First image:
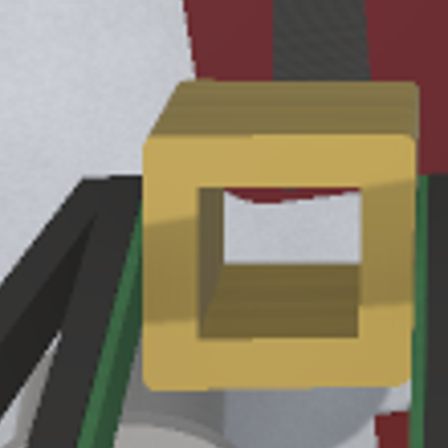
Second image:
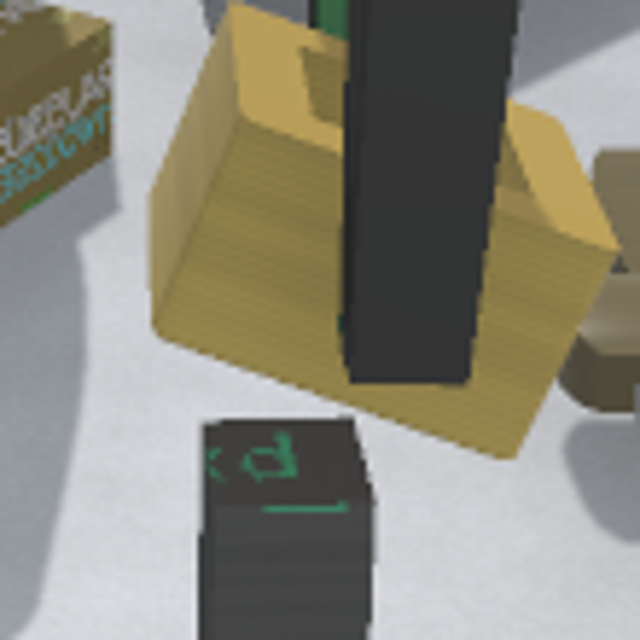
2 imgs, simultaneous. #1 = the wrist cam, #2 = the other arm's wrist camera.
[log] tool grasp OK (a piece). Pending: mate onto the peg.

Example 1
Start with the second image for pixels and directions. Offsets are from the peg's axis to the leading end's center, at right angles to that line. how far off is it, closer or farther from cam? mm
farther, 2.3 mm
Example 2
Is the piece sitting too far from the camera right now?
Yes
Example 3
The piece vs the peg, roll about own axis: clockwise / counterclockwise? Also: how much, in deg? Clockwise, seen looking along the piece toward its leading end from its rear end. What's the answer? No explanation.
5 degrees clockwise
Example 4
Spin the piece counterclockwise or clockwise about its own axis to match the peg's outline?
counterclockwise
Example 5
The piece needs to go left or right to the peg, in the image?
Left
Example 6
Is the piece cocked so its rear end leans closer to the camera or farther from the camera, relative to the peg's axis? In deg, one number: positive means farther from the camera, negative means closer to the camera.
8
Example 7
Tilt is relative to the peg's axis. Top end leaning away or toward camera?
away
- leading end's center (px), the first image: x=297, y=194
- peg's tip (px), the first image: x=326, y=148
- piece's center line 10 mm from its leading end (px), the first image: x=281, y=256
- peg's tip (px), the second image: x=286, y=461
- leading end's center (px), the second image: x=319, y=322
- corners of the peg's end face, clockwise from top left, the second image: x=200, y=420, x=353, y=417, x=376, y=503, x=215, y=507
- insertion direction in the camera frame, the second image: [0.05, 0.90, 0.44]
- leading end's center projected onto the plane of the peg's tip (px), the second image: x=315, y=435
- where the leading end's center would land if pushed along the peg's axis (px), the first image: x=296, y=135
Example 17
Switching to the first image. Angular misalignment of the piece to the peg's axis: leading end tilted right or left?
right
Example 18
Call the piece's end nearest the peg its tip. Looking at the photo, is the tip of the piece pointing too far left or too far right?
It's pointing too far right.
